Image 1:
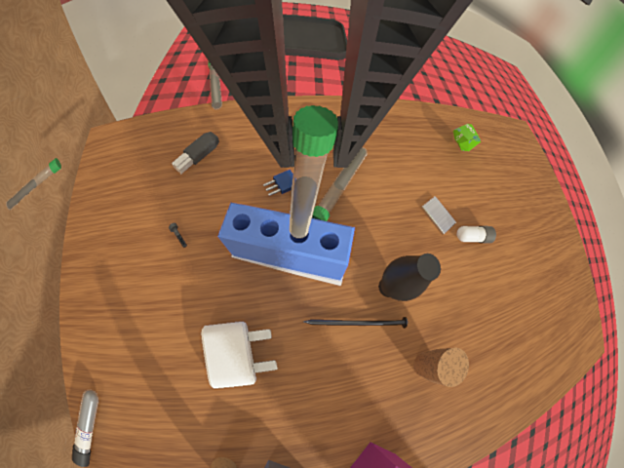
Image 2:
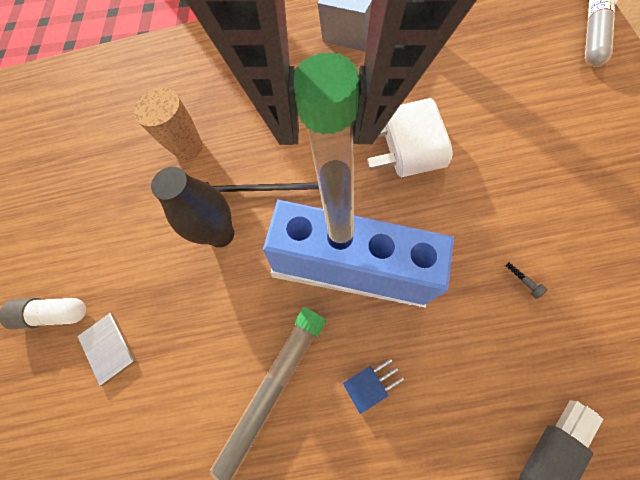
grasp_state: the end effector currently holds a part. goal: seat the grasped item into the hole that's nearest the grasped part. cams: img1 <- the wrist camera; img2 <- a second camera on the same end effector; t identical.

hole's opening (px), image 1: [299, 234]
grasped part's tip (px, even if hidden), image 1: [298, 229]
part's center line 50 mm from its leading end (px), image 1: [305, 184]
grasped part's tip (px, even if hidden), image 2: [341, 231]
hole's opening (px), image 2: [340, 237]
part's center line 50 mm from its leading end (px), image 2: [334, 171]
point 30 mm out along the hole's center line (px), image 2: [344, 210]
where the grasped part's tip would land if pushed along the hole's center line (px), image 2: [340, 237]
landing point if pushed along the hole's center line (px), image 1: [299, 234]

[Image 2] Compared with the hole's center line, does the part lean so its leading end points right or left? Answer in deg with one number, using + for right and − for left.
+5

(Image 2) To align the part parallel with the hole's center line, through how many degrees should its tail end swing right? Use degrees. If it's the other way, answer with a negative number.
+5

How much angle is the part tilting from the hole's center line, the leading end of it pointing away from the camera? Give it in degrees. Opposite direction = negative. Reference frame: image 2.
0

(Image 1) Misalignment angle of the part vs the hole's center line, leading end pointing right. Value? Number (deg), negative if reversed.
-5

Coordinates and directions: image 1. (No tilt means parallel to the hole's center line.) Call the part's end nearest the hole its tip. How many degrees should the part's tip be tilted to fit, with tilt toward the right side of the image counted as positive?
5°
